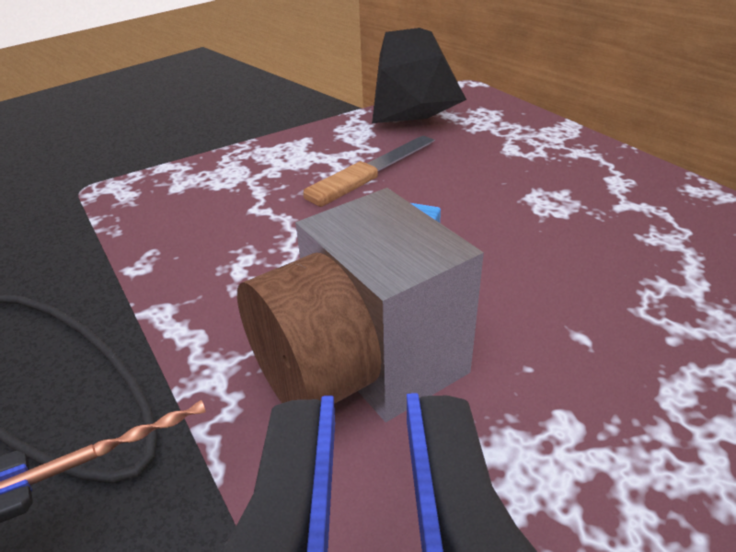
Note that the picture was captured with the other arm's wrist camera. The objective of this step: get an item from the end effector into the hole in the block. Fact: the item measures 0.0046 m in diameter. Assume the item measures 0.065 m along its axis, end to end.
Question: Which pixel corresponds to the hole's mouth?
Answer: (286, 361)

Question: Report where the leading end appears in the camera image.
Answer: (203, 406)

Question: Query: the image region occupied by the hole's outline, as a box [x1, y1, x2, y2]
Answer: [283, 355, 290, 368]

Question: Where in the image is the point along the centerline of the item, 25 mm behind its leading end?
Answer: (130, 436)

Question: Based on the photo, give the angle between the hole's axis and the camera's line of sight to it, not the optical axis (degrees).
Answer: 75

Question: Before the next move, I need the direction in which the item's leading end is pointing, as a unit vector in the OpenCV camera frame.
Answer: [0.87, -0.32, 0.38]

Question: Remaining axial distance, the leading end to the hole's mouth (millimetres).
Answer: 32.7 mm

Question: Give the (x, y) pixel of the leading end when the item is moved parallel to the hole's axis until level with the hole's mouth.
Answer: (286, 364)

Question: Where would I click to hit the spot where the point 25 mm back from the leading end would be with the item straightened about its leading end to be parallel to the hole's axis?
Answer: (131, 441)

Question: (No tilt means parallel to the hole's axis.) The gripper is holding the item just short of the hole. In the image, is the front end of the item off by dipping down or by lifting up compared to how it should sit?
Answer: down

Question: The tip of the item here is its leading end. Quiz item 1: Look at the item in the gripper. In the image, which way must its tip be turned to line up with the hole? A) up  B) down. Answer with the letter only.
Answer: A

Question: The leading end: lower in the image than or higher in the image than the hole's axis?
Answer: Lower

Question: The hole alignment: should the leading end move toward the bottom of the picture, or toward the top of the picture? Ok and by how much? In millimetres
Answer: 1.1 mm up

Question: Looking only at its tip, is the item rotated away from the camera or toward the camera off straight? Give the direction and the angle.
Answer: Toward the camera, 3°

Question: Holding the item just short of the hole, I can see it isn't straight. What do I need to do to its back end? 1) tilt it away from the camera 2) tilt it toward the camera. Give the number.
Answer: 2

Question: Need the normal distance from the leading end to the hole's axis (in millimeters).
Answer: 1.9
